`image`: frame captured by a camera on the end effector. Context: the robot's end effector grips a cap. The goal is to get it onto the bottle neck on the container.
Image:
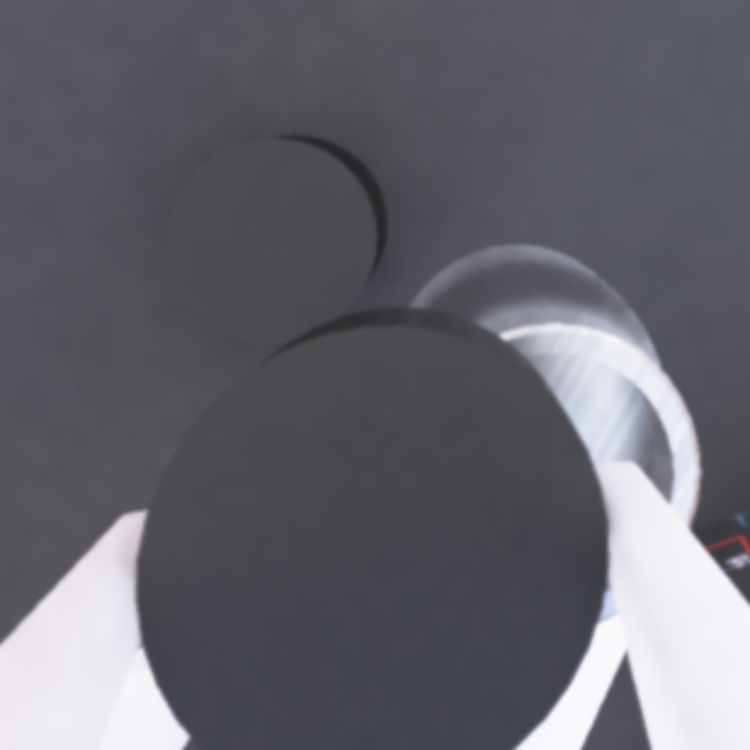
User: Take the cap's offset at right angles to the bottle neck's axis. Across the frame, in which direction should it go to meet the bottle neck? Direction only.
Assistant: right
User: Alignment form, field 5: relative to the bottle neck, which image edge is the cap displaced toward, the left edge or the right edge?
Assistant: Left edge
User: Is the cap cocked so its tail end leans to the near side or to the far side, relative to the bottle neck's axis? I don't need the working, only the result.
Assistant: near side
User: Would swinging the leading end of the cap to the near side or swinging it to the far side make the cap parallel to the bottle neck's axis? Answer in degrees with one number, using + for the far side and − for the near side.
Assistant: -4.0
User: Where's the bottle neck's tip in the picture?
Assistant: (550,480)
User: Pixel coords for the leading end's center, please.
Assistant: (394,494)
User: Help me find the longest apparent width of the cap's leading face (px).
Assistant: 395
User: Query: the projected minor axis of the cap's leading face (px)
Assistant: 366
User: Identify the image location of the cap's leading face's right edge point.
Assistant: (577,468)
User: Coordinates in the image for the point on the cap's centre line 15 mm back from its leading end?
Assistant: (387,529)
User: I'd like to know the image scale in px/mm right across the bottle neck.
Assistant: 8.9
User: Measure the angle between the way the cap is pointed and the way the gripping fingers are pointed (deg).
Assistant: 13.0
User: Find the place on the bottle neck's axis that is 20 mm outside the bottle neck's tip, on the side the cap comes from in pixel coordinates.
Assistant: (569,539)
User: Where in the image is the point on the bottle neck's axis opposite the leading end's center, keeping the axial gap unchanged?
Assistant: (551,484)
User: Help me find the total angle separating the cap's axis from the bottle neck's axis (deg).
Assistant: 4.0
